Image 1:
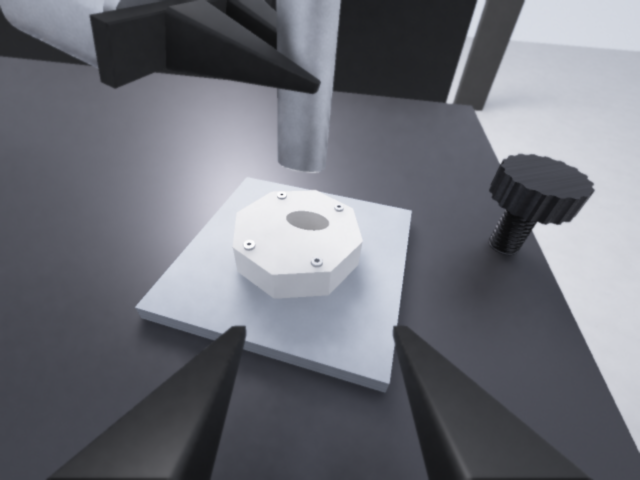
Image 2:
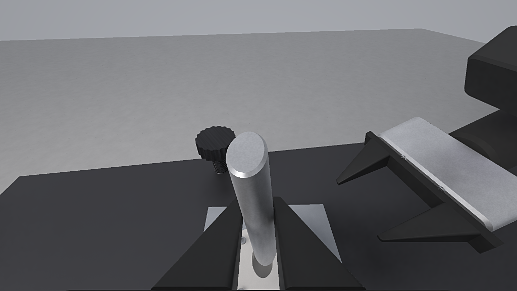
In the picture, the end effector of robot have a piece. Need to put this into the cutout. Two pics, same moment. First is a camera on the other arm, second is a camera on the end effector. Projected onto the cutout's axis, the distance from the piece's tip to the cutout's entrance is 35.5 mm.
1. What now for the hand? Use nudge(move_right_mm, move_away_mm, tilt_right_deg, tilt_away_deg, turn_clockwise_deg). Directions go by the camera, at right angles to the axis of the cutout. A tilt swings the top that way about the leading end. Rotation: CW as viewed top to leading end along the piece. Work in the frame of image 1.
nudge(3.8, 0.0, -2, -6, -2)
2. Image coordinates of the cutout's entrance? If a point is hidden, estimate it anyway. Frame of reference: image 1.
[307, 220]
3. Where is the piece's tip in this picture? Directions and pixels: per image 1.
[301, 166]
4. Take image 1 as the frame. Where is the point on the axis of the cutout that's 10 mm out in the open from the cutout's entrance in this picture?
[307, 206]
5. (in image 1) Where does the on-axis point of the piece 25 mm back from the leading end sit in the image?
[303, 115]
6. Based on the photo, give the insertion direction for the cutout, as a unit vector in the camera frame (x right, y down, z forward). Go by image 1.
[-0.04, 0.73, 0.68]
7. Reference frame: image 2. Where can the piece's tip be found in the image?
[265, 245]
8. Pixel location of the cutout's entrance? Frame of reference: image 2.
[262, 259]
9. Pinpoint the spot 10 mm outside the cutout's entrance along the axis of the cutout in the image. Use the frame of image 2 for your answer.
[262, 254]
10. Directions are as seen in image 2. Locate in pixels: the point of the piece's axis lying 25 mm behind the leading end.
[261, 227]
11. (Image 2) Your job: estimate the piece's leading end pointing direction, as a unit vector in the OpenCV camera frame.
[0.10, 0.75, 0.65]
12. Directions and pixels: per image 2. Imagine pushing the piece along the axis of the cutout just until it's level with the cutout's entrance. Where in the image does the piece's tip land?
[264, 264]
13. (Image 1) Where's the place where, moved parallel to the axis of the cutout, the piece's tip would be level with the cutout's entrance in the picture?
[301, 220]
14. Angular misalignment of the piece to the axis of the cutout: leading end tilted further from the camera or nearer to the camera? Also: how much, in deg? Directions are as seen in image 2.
1 degree further
